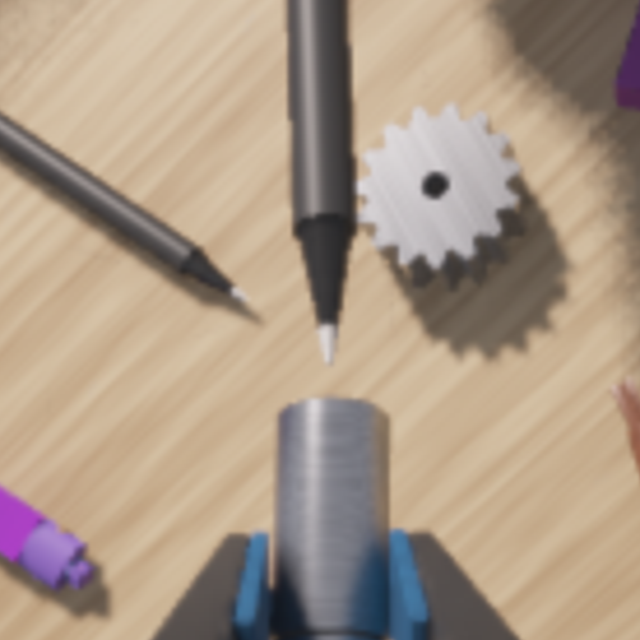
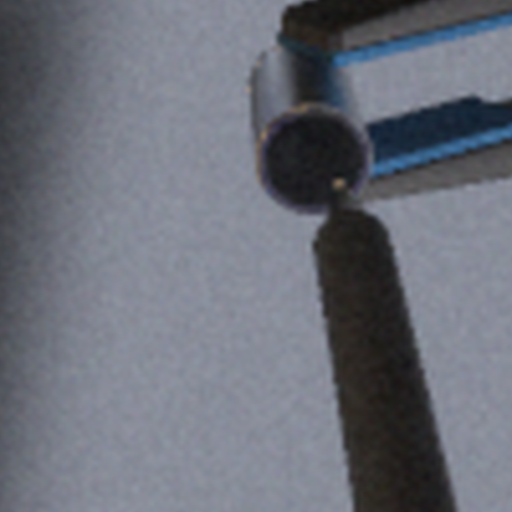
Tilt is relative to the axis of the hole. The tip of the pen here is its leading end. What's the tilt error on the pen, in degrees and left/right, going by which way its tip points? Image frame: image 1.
3° right
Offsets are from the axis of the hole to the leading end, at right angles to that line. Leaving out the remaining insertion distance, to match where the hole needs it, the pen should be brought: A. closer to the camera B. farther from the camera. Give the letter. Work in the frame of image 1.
B
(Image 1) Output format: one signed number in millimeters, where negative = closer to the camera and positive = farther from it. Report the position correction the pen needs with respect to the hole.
3
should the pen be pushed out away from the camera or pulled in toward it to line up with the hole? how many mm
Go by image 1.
pushed out away from the camera, 3 mm
